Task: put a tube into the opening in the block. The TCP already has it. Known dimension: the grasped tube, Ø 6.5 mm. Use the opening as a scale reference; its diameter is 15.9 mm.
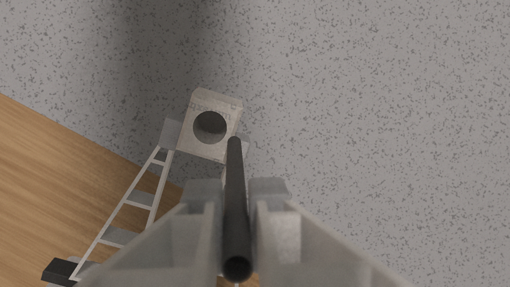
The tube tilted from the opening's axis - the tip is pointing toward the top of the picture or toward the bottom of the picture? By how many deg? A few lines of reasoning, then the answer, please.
Tip at (234, 142)
50 mm back along its center line: (234, 170)
If it were straight, that would be at (234, 169)
The difference has a component of 0.4 px toward the bottom of the picture
At about 2.68 px/mm, that's 0.4 / 2.68 = 0.1 mm
Its tail end leans asin(0.1 / 50) = 0° that way
Final answer: 0°

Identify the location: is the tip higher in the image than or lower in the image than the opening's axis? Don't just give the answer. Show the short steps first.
Tip at (234, 142), opening at (209, 127)
Gap along the axis ≈ 0.4 mm
Pushed straight in, it lands at (234, 142)
Its miss has a component of 15.1 px toward the bottom of the picture
Scale that way ≈ 2.1 px/mm
Offset = 15.1 / 2.1 = 7.2 mm
Final answer: lower

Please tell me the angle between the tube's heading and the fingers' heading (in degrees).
0°

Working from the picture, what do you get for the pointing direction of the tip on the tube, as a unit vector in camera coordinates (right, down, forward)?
[-0.05, -0.20, 0.98]
